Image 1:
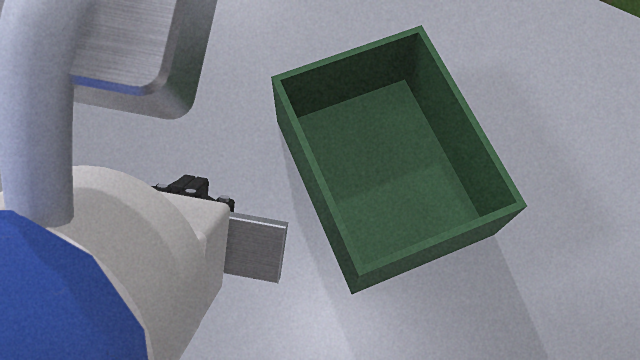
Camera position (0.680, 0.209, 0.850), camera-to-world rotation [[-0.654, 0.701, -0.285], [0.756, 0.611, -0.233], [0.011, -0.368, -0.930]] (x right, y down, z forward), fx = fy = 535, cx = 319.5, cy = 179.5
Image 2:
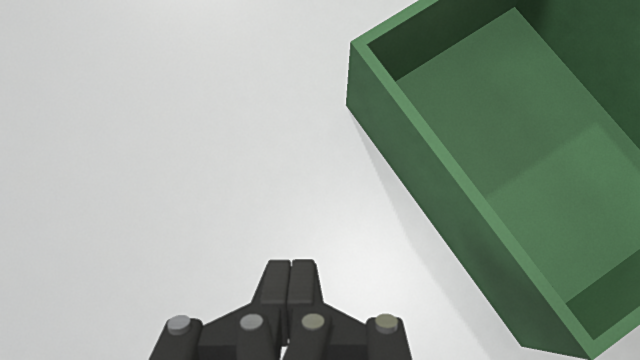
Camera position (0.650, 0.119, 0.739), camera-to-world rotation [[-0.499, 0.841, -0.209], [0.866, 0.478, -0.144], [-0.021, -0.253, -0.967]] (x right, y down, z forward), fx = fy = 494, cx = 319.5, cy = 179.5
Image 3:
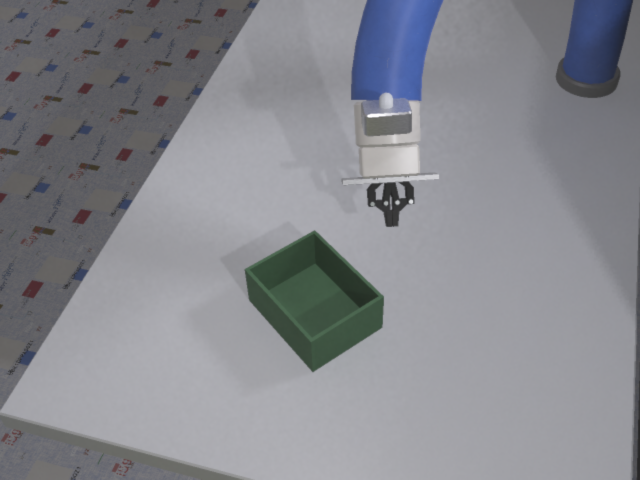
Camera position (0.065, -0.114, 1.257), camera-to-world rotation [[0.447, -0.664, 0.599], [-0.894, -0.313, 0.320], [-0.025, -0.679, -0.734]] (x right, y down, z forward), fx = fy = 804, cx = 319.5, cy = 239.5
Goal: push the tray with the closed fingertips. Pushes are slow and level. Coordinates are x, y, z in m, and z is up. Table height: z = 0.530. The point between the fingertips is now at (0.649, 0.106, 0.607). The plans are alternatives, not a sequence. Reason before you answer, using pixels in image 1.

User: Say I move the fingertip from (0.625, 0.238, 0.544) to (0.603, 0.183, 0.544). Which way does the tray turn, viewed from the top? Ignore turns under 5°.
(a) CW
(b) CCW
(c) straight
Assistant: Center of mass: (385, 163)
Path: (419, 346) to (365, 253)
Looking along the push, its line passes 0.037 m left of the center of mass.
Pushing on the left turns it clockwise.
Answer: a

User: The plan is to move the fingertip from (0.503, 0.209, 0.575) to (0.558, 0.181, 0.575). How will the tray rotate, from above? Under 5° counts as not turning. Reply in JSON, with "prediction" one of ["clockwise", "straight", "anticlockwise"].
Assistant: Center of mass: (385, 163)
Path: (515, 139) to (418, 177)
Looking along the push, its line passes 0.023 m left of the center of mass.
Pushing on the left turns it clockwise.
Answer: {"prediction": "clockwise"}

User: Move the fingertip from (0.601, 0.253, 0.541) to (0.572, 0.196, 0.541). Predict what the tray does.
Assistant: Center of mass: (385, 163)
Path: (465, 331) to (414, 229)
Looking along the push, its line passes 0.001 m right of the center of mass.
That leaves almost no lever to turn it.
Answer: It slides along with almost no turn.

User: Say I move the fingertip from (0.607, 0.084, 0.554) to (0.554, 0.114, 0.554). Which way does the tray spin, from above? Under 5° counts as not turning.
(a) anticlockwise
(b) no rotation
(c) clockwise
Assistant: Center of mass: (385, 163)
Path: (237, 149) to (331, 119)
Looking along the push, its line passes 0.038 m left of the center of mass.
Pushing on the left turns it clockwise.
Answer: c

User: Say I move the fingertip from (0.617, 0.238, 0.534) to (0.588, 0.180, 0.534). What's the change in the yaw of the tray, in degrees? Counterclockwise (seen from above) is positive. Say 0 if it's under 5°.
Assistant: Center of mass: (385, 163)
Path: (423, 337) to (376, 235)
Looking along the push, its line passes 0.021 m left of the center of mass.
Pushing on the left turns it clockwise.
Answer: -9
